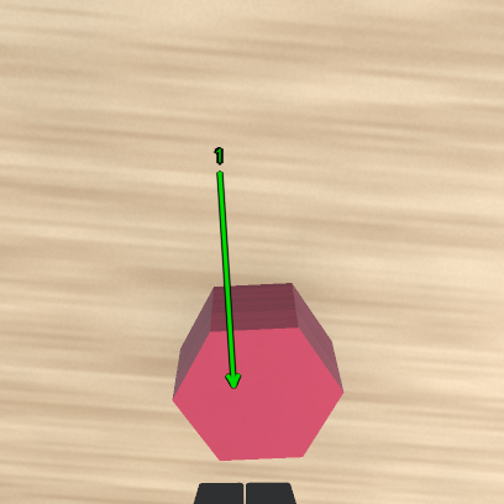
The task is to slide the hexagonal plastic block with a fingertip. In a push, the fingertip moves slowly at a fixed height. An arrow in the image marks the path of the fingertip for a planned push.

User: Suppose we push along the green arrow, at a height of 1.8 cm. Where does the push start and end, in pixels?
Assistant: From [219, 173] to [233, 385]

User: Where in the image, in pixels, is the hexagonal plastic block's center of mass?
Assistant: [256, 369]

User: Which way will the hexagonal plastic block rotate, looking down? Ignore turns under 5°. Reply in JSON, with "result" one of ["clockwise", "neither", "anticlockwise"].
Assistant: {"result": "anticlockwise"}
